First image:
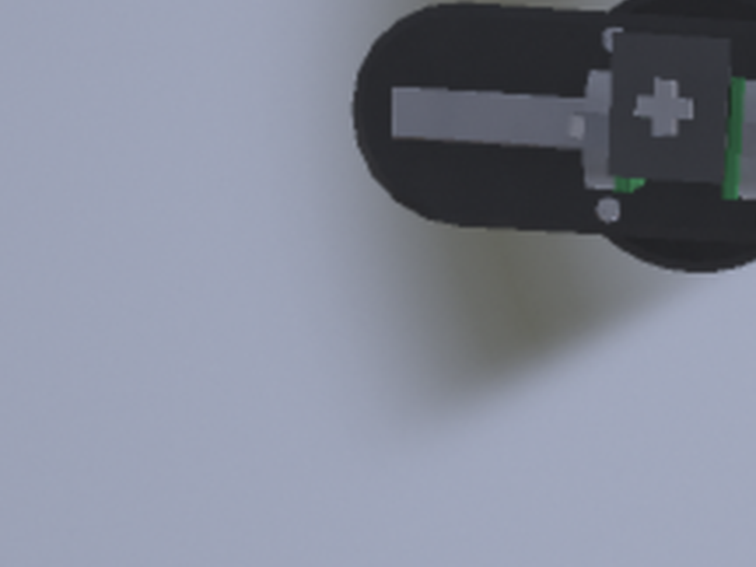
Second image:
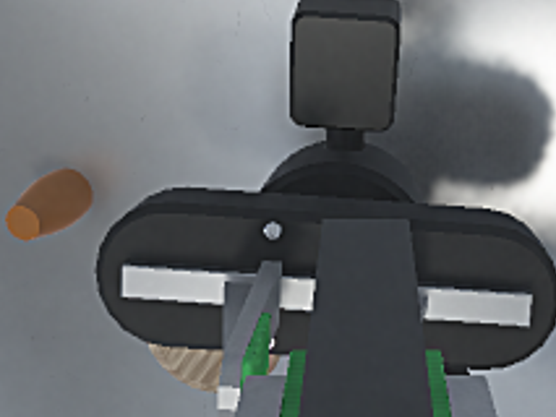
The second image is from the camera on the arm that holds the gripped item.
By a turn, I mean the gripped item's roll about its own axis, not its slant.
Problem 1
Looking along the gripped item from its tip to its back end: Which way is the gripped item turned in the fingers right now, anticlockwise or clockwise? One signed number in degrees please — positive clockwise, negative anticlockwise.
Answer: 0
